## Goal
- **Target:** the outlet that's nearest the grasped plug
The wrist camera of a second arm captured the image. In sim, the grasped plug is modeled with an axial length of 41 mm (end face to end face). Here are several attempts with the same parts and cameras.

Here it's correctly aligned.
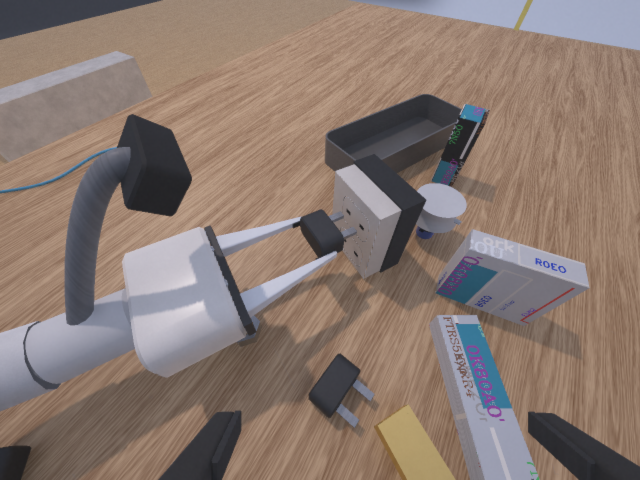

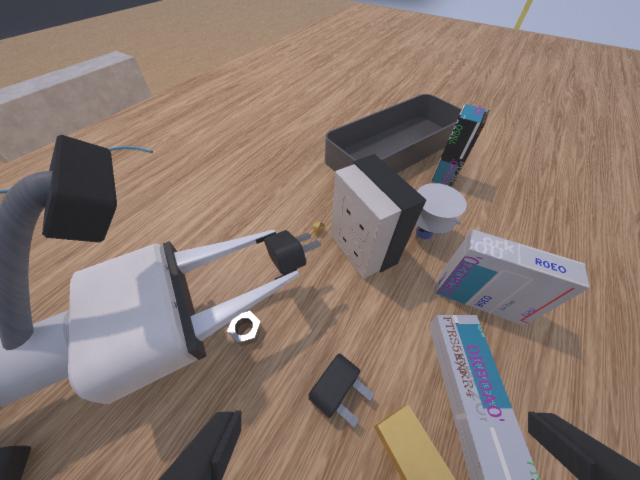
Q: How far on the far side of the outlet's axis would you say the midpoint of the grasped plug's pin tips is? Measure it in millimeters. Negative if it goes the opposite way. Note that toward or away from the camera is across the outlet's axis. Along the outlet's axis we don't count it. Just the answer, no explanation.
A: 2
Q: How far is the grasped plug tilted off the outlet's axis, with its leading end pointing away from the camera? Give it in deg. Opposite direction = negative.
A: -1
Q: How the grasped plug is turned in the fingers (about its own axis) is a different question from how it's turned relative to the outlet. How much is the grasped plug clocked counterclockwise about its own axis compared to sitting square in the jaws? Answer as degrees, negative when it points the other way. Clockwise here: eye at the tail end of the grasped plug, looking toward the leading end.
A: 29
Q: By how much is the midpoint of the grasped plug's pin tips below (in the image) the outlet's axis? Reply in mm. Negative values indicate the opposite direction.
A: 1

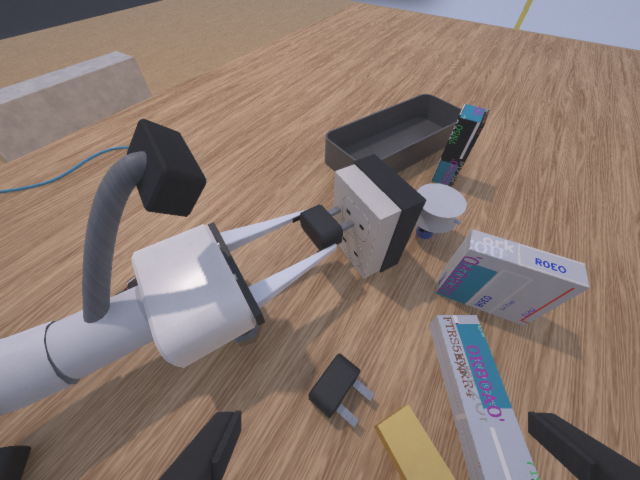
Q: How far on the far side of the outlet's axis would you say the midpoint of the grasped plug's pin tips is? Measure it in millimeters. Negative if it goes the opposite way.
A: 12
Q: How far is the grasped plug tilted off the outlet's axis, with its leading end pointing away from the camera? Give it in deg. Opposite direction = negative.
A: 2
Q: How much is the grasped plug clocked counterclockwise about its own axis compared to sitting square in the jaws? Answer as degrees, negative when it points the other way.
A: 4
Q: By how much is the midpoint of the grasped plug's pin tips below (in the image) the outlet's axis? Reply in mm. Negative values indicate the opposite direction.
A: -7

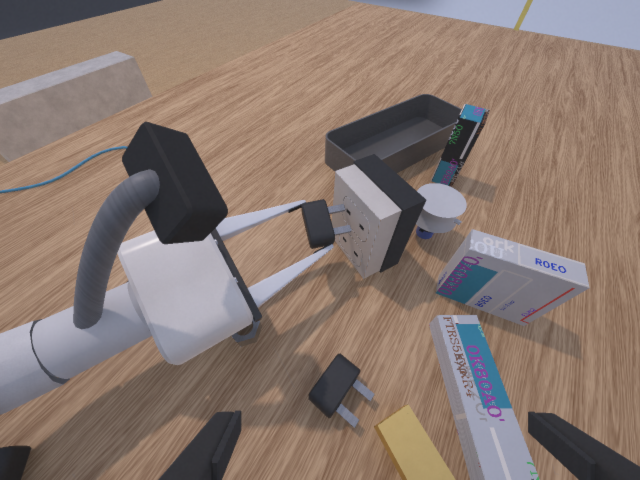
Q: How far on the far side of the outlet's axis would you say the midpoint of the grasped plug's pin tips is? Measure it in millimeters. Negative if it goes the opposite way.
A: 5
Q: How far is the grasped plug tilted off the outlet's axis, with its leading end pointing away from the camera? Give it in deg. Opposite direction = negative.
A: -11
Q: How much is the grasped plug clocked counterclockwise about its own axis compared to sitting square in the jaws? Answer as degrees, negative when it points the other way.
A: 2
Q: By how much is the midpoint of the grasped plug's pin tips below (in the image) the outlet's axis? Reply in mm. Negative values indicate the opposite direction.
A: -4

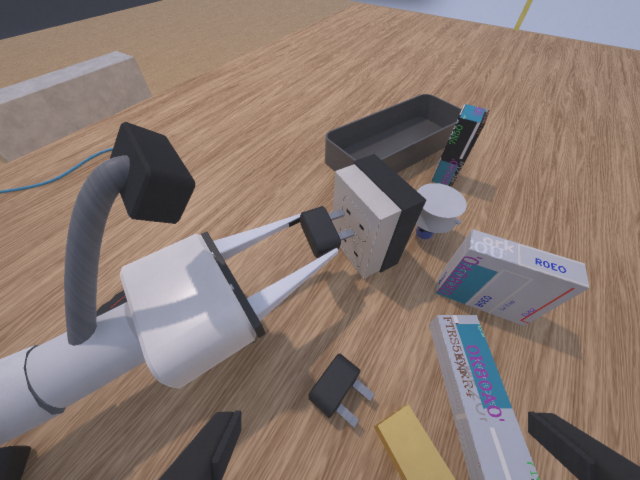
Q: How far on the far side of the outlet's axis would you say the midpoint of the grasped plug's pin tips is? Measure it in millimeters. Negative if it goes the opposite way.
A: 0
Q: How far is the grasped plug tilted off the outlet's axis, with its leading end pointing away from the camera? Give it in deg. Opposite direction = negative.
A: -4
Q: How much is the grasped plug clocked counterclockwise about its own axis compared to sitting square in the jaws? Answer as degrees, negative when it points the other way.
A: -13
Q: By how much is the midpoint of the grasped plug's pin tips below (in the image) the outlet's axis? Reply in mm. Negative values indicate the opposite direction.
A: 0

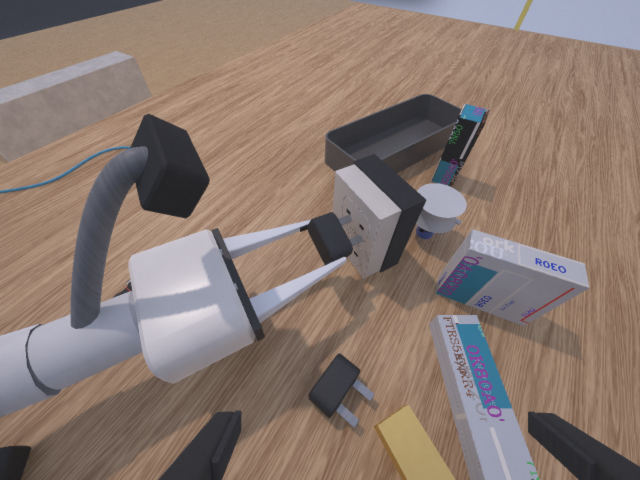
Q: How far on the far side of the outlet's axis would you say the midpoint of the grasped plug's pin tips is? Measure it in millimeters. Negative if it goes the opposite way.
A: 0
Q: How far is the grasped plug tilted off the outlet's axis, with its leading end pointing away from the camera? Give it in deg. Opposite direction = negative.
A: 5
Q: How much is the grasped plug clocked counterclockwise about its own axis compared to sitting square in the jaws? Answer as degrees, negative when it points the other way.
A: -20
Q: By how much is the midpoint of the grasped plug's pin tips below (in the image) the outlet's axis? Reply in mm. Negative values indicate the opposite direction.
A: 8

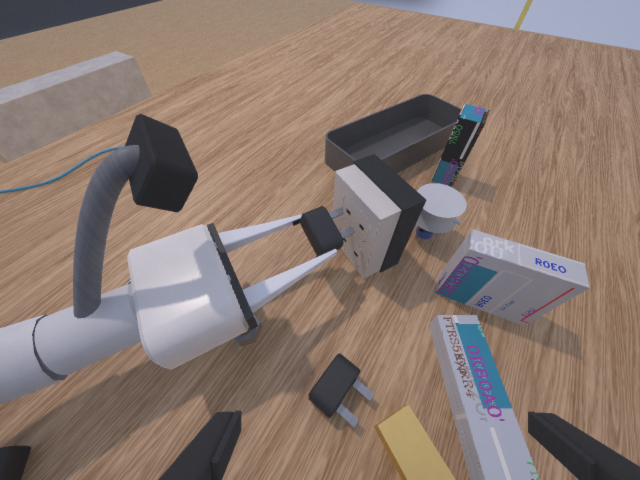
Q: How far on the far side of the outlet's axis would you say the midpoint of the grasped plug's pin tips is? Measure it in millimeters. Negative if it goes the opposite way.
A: 6
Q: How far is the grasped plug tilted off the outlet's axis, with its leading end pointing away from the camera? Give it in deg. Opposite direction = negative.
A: 0
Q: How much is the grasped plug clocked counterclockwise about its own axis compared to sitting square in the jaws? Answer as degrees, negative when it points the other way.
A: -19
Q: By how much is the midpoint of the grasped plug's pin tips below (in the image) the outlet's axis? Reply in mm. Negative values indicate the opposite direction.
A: -2

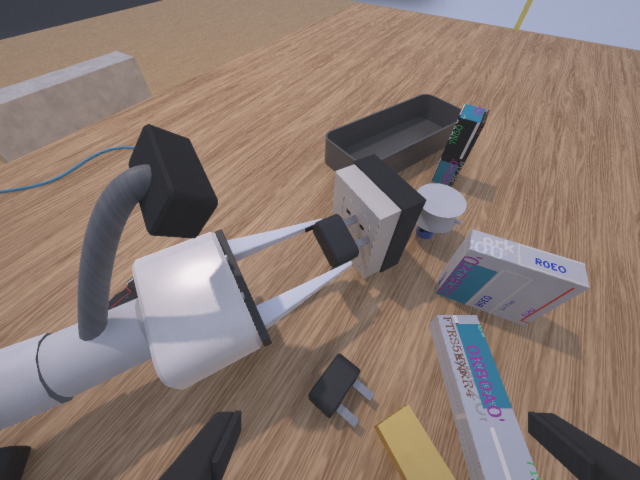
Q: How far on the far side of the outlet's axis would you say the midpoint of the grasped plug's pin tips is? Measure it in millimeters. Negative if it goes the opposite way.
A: -7
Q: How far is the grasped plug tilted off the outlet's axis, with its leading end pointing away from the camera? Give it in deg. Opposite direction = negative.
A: 0
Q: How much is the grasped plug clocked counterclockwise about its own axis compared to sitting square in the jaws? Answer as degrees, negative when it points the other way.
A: -16
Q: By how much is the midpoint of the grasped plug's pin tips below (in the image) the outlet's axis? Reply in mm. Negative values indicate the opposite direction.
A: 11
